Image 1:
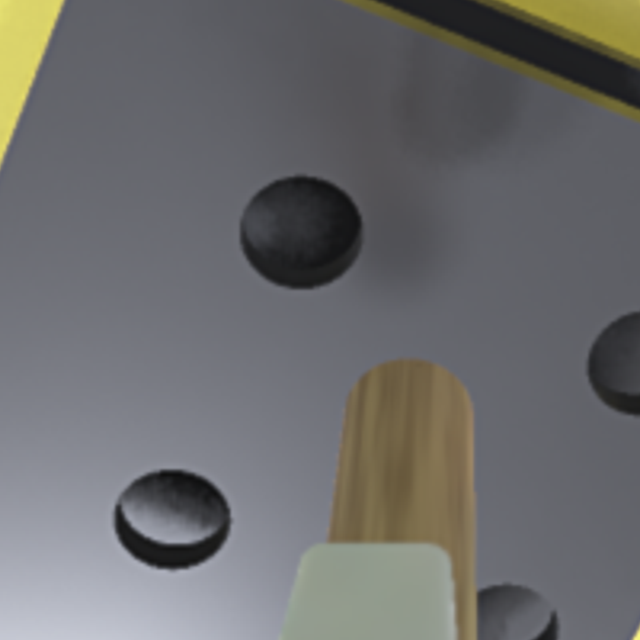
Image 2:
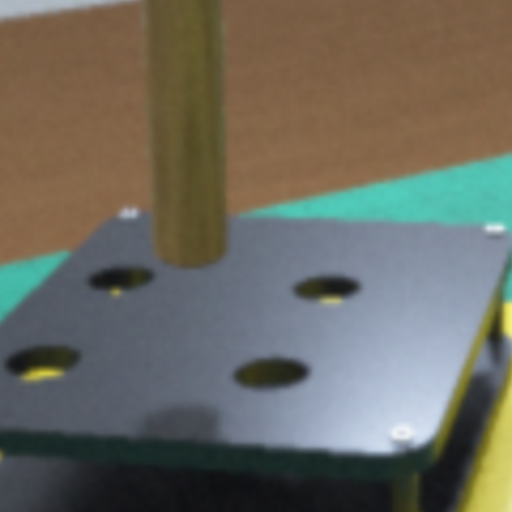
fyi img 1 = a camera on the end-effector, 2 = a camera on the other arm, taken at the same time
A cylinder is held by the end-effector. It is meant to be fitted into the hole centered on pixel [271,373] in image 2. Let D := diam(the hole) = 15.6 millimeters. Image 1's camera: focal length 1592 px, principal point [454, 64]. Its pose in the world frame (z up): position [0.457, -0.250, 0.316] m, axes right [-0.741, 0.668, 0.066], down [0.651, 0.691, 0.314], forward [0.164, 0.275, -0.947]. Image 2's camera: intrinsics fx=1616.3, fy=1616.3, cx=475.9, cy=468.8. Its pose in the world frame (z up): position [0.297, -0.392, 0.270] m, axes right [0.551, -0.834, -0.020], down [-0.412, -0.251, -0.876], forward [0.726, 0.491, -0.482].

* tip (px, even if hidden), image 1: [409, 410]
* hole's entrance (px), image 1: [301, 233]
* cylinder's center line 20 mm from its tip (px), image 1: [403, 508]
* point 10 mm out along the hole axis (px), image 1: [299, 268]
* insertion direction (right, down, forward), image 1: [-0.07, -0.31, 0.95]
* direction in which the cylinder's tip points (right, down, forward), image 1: [0.00, -0.30, 0.95]
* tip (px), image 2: [191, 257]
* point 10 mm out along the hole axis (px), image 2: [267, 327]
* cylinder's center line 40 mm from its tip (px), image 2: [183, 57]
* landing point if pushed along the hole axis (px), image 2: [202, 355]
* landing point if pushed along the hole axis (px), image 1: [402, 323]
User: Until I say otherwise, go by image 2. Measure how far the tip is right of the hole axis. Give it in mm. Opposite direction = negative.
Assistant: -14
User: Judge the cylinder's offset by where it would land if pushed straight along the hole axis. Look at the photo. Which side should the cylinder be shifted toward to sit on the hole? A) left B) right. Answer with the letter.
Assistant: B
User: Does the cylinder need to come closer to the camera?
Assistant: Yes.
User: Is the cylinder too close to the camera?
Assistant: No.
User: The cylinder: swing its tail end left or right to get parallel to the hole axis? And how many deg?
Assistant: left, 4.0 degrees
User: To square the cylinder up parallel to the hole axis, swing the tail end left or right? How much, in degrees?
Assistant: left, 4.0 degrees
